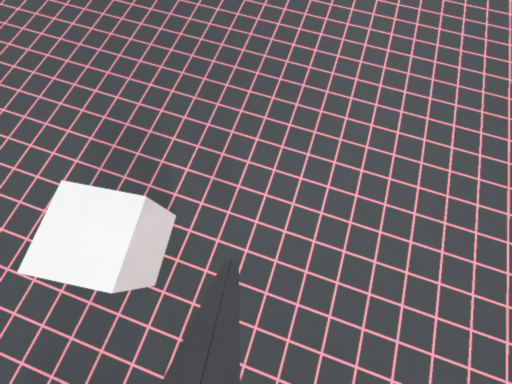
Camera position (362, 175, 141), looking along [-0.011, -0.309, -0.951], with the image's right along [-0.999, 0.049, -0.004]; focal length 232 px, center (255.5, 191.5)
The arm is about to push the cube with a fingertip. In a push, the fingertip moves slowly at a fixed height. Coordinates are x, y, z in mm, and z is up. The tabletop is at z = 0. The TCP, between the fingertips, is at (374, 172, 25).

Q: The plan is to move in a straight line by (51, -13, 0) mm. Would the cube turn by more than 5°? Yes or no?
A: No
